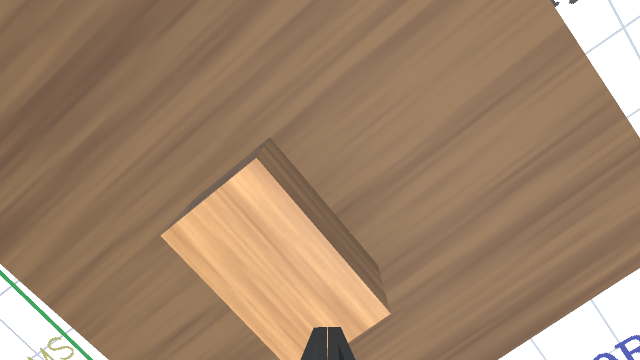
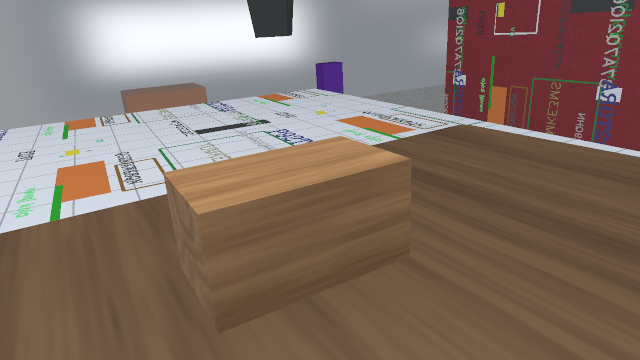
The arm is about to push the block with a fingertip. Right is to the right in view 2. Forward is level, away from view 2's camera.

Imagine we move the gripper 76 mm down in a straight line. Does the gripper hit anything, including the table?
Yes
